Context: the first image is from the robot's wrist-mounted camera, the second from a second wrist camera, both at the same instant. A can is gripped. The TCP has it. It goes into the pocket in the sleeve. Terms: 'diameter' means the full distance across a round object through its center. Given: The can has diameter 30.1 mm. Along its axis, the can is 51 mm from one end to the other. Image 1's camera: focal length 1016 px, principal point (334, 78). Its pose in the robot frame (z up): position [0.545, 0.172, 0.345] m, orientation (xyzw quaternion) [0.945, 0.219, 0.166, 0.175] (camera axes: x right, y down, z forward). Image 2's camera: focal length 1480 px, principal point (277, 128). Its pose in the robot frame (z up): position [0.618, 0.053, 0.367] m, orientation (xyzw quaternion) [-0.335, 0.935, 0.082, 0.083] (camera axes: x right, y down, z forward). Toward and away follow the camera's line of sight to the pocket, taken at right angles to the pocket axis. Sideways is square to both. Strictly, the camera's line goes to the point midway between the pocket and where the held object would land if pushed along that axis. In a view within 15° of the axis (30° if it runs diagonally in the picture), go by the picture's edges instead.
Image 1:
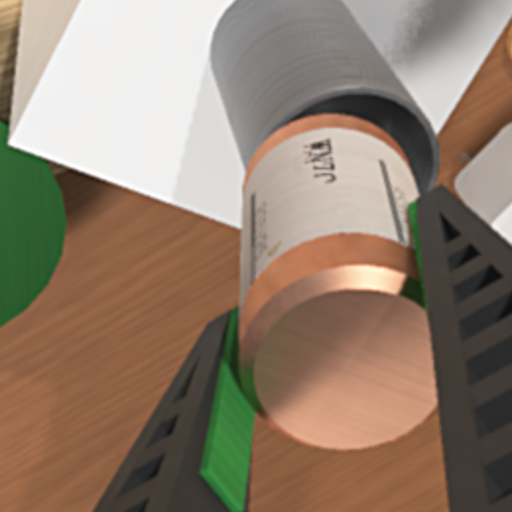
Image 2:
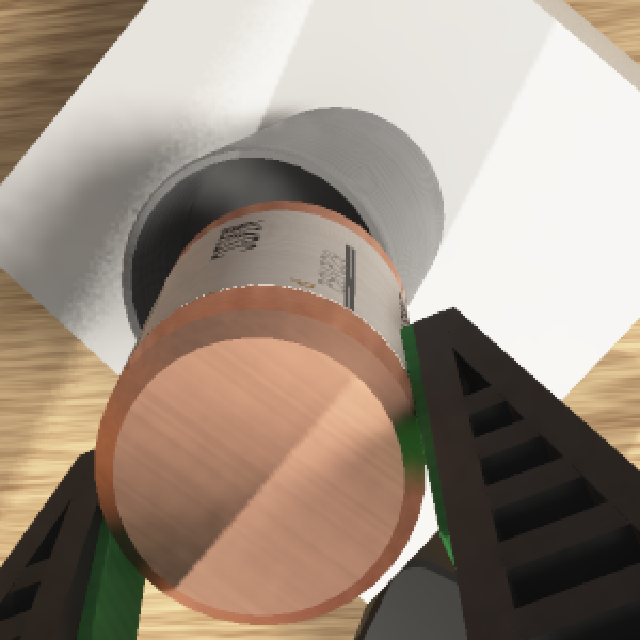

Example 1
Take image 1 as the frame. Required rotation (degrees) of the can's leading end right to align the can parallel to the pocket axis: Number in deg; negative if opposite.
-8
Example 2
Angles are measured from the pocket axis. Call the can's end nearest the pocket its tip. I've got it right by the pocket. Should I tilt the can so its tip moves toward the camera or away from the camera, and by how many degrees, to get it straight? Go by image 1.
Tip toward the camera, 5°
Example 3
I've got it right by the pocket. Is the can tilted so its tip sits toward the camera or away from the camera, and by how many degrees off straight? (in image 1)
Tip away from the camera, 5°
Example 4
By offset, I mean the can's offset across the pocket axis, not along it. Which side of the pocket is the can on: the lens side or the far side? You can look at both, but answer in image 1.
the lens side
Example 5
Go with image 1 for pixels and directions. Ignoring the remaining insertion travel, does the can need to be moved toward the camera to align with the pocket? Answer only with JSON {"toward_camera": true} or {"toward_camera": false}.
{"toward_camera": false}
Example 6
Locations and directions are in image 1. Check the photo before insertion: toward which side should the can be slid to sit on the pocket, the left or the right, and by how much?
The right, 4.4 mm
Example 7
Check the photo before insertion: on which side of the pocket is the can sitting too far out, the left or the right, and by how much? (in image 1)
The left, 4.4 mm
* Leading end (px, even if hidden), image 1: (327, 186)
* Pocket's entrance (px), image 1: (348, 174)
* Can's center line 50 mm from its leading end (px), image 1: (352, 368)
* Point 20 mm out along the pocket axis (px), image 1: (378, 232)
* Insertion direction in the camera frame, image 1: [-0.24, -0.40, 0.88]
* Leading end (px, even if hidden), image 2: (285, 317)
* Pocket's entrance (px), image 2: (255, 286)
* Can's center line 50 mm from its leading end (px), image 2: (258, 476)
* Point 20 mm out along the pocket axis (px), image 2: (215, 322)
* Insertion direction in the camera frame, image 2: [0.21, -0.10, 0.97]
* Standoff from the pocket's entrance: 5.8 mm
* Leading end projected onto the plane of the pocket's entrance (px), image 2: (294, 307)
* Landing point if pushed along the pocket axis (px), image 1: (320, 170)
